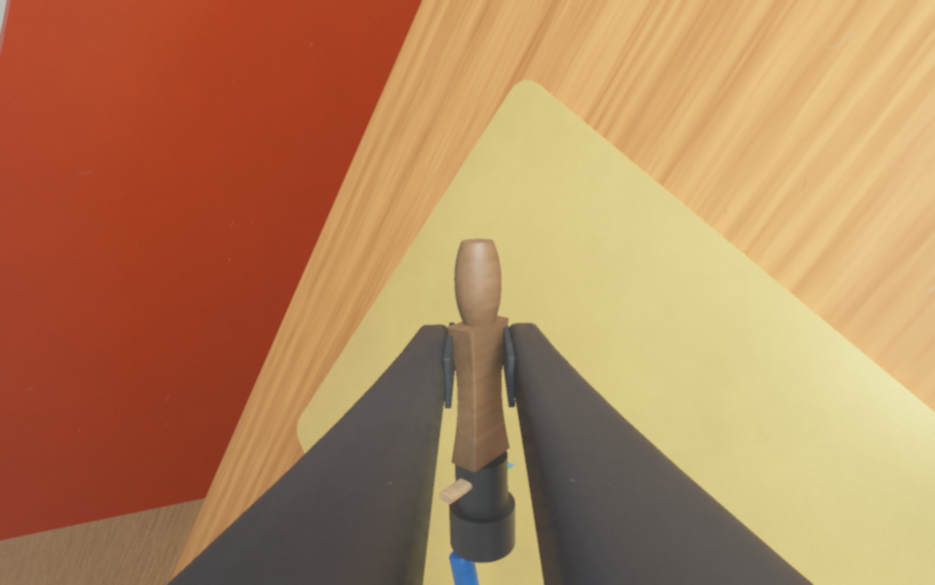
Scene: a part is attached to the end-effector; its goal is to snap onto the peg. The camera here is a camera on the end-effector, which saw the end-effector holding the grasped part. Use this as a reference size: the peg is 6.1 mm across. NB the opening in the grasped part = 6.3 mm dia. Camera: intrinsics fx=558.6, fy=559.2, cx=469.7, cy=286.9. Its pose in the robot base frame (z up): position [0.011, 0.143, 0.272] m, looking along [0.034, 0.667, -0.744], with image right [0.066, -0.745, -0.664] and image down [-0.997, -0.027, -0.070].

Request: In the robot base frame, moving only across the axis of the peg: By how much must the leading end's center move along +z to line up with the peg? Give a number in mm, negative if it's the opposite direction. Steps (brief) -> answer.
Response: Move right ≈ -5.8 mm, along [0.26, -0.67, -0.70]
Move farther from the camera ≈ 0.7 mm, along [0.23, 0.75, -0.63]
z: -5.8 × -0.7 + 0.7 × -0.63 = 3.6 mm
So: +3.6
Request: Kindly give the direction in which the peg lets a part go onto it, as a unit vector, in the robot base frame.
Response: [-0.94, 0.00, -0.34]
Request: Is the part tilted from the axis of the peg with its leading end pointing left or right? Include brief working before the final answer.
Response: Leading end at (482, 540)
50 mm back along its center line: (479, 342)
If it were straight, that would be at (446, 346)
The difference has a component of 32.9 px right
At about 4.53 px/mm, that's 32.9 / 4.53 = 7.3 mm
Its back end leans asin(7.3 / 50) = 8° that way, so its leading end points left
So: Left
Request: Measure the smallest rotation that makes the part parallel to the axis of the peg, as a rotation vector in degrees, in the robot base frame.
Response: [-2, -6, 6]
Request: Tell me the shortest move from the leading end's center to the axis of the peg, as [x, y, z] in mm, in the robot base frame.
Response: [-1.3, 4.4, 3.6]
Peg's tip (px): (460, 552)
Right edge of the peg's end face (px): (469, 550)
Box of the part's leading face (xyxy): [450, 520, 515, 564]
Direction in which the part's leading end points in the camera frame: [0.02, 0.97, 0.22]
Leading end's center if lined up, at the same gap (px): (459, 544)
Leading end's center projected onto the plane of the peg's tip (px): (484, 549)
